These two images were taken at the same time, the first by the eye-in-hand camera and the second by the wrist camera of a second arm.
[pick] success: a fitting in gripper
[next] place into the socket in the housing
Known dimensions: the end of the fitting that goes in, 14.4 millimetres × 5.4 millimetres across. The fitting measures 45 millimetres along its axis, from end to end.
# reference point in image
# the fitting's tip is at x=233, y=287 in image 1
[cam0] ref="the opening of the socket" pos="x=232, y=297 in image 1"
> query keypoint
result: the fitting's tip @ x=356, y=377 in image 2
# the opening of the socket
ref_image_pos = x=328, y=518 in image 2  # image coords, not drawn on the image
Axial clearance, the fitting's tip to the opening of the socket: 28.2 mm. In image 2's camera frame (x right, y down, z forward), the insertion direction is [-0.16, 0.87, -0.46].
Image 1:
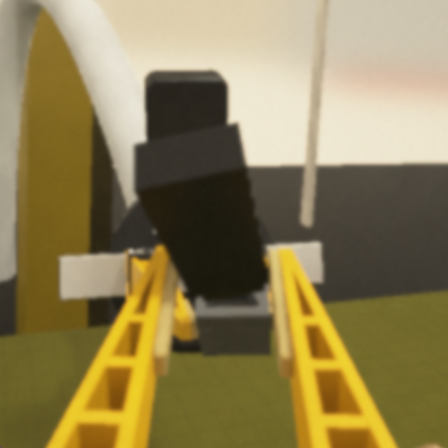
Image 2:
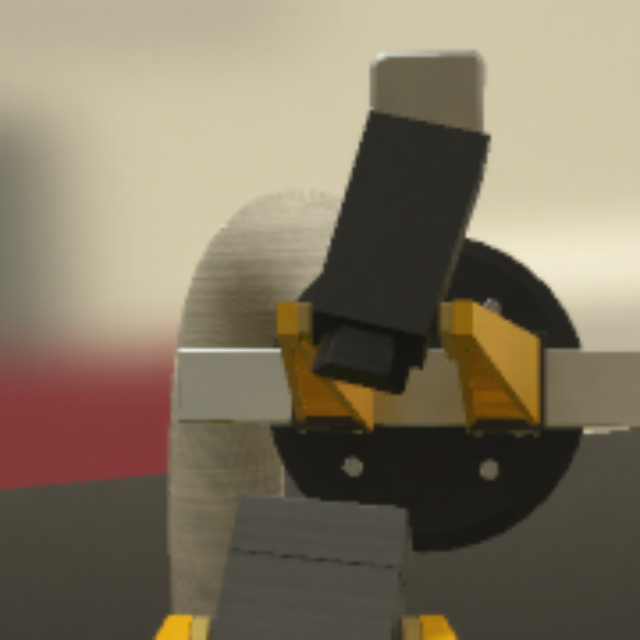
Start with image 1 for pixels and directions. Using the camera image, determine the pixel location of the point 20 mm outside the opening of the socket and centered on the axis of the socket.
x=227, y=256
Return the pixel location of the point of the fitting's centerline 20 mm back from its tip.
x=215, y=236
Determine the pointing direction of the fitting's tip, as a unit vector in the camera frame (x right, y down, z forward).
[0.20, 0.69, 0.69]
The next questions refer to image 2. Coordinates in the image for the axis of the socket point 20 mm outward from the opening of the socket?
x=351, y=379
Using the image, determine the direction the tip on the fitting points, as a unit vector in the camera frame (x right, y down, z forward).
[-0.28, 0.86, -0.43]
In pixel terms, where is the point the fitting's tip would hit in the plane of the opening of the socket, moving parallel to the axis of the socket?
x=327, y=556
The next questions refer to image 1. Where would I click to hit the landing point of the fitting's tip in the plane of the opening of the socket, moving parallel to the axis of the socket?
x=239, y=344
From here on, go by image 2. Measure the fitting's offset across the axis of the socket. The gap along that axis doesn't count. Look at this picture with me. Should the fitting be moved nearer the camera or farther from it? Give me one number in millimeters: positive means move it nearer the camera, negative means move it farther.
+14 mm
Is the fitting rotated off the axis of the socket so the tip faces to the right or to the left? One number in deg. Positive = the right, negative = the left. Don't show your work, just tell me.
-7
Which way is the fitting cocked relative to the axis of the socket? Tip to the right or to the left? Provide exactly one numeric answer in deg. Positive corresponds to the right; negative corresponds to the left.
-7
